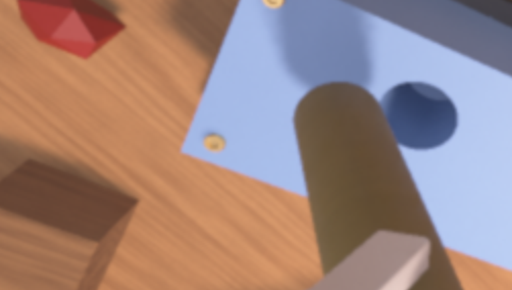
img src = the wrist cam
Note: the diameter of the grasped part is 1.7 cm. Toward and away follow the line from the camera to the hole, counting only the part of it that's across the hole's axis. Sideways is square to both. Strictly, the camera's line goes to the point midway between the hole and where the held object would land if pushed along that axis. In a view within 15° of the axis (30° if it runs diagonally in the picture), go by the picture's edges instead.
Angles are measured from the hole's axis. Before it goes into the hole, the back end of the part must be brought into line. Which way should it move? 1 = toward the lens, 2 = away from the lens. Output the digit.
2

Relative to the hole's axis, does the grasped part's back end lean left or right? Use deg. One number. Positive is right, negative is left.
16

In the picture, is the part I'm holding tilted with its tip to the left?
Yes
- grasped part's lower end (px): (339, 119)
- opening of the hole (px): (418, 116)
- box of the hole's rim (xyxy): [377, 81, 458, 150]
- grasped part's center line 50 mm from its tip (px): (372, 220)
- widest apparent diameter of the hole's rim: 82 px
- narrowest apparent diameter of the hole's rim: 67 px
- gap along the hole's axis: 13.8 mm
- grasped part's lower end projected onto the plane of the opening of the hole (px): (356, 94)
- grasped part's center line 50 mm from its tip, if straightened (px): (253, 247)
